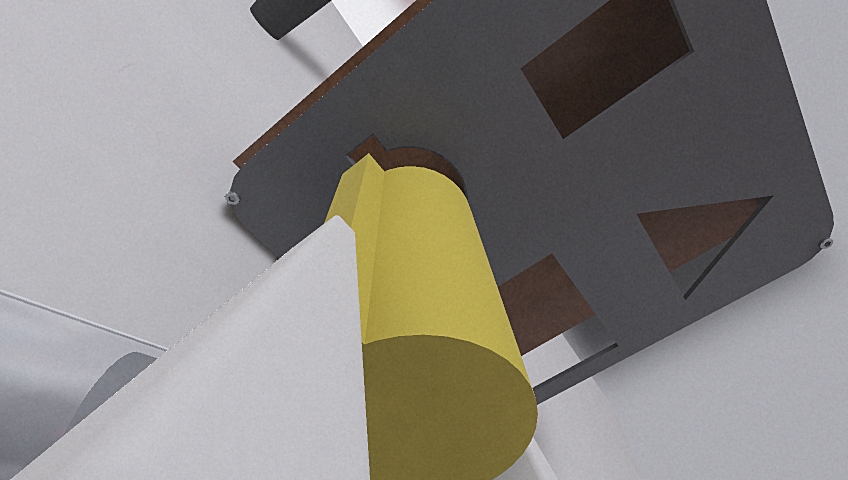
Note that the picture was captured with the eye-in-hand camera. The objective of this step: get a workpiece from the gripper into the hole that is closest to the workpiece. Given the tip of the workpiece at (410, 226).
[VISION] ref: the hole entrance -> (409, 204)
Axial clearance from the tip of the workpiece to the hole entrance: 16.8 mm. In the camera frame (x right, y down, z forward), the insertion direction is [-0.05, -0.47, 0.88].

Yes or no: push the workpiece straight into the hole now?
Yes. It's lined up and straight, so guide it straight in.
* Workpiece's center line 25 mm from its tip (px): (411, 269)
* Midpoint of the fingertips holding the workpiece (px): (409, 325)
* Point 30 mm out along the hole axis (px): (411, 246)
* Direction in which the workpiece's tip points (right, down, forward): [-0.04, -0.47, 0.88]
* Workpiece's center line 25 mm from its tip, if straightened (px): (411, 269)
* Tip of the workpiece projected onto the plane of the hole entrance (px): (409, 204)
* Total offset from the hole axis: 0.1 mm
